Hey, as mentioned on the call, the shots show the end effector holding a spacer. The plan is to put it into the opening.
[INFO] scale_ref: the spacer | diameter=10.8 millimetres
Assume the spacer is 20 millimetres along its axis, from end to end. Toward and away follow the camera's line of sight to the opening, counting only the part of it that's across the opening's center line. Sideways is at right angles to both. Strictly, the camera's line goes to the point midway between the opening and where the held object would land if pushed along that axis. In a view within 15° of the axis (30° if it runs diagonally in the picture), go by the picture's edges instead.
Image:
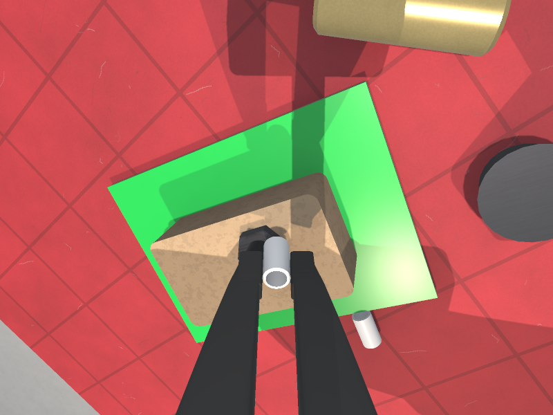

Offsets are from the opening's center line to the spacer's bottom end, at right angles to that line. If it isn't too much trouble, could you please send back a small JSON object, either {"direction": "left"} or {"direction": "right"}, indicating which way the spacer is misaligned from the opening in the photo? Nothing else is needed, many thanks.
{"direction": "right"}

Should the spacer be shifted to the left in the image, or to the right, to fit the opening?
It should be shifted to the left.

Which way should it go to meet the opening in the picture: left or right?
Left

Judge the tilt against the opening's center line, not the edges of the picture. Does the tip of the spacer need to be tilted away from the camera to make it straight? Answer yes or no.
yes

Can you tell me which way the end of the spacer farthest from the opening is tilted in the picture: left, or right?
Right

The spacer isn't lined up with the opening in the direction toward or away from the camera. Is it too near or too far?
Too near

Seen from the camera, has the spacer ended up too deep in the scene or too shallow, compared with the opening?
Too shallow

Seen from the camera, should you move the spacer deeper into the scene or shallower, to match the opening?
Deeper
